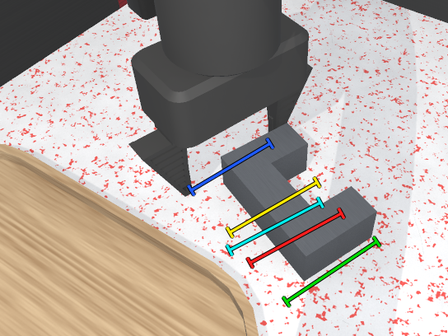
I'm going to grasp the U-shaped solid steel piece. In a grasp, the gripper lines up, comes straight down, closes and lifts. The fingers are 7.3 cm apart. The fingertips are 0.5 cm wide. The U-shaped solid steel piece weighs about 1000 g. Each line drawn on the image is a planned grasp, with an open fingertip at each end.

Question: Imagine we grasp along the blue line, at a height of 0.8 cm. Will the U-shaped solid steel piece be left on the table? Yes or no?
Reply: Yes
